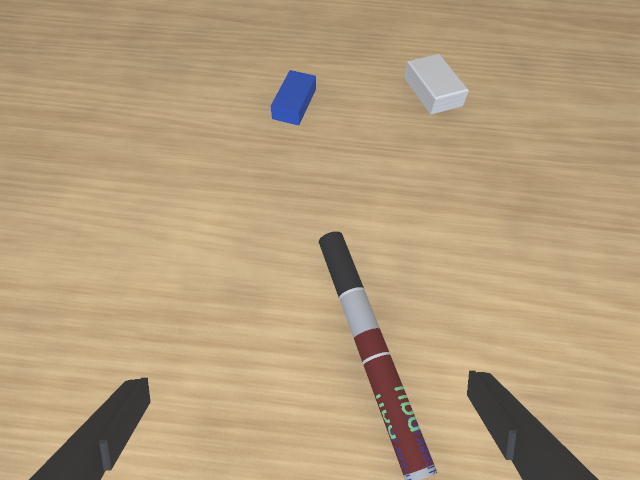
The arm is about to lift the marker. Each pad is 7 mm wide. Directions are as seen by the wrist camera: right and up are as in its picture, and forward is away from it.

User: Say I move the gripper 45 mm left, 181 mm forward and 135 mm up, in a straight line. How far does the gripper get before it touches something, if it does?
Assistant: All the way
